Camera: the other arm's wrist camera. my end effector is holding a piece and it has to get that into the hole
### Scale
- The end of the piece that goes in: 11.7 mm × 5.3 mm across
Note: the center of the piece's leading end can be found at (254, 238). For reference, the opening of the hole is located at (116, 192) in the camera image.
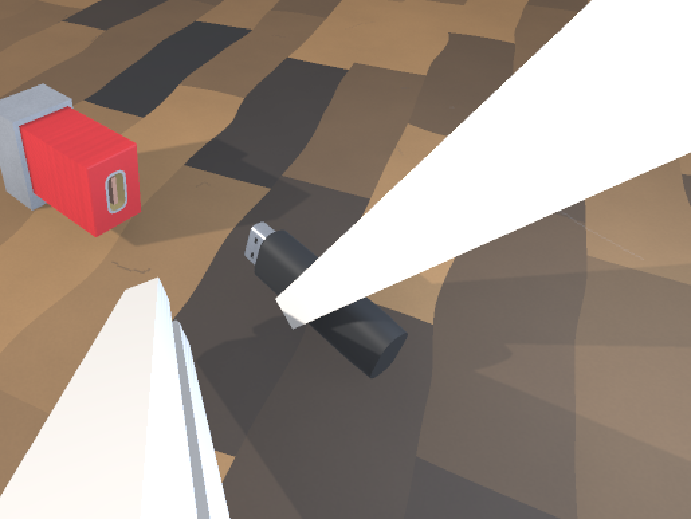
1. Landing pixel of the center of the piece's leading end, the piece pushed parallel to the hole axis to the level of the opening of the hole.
(156, 181)

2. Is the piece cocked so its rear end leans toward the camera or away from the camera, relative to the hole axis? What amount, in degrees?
3 degrees toward

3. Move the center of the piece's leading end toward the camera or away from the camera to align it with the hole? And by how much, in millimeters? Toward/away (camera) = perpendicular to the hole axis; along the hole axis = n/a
13.5 mm toward

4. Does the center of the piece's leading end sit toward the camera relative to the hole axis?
No

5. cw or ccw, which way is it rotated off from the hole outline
cw

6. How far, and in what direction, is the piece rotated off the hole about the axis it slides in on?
6 degrees clockwise
